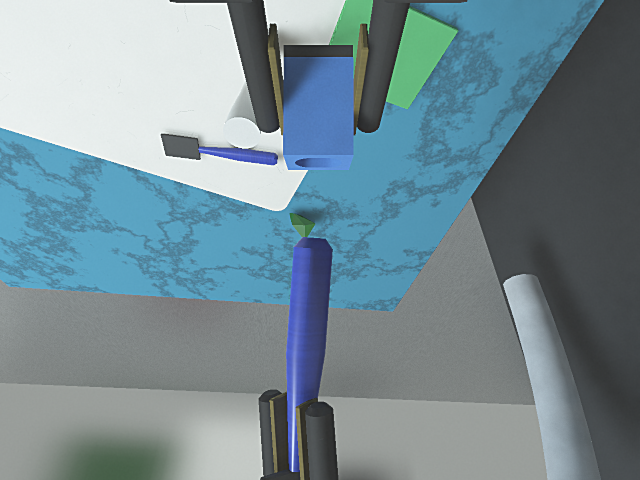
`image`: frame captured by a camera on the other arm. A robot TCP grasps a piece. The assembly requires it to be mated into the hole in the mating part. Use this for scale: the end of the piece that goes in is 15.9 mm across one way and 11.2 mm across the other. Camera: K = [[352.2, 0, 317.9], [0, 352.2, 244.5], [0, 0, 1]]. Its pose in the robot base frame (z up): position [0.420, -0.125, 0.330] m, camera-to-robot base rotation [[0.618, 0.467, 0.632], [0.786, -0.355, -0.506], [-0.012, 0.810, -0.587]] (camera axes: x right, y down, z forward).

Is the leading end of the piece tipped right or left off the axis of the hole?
right

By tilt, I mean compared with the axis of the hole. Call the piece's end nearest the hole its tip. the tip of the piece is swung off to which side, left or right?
right
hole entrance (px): (318, 163)

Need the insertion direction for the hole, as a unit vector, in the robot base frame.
[-0.44, 0.33, -0.84]
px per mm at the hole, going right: 2.6
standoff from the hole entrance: 28.7 mm

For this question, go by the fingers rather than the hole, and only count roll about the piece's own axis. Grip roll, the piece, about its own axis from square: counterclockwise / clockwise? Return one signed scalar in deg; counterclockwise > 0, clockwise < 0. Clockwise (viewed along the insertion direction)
19

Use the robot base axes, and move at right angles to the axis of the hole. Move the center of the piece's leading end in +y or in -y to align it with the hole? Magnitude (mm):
+y, 2.5 mm
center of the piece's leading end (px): (314, 237)
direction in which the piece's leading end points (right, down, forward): [0.07, -1.00, -0.01]

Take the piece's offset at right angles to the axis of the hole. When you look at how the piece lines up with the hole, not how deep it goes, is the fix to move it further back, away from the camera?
No

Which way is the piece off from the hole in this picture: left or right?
left

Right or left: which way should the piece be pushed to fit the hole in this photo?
It should be pushed to the right.

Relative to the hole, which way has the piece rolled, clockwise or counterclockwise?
clockwise
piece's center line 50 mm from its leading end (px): (304, 365)

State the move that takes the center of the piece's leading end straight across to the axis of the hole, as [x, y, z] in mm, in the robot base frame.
[-0.5, 2.5, 1.3]

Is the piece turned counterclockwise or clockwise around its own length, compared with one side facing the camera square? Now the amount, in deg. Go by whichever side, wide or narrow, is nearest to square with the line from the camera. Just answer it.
clockwise, 30 deg

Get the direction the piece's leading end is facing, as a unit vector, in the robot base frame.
[-0.43, 0.42, -0.80]

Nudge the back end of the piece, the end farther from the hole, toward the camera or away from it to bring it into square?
Toward the camera

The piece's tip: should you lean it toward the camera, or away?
away
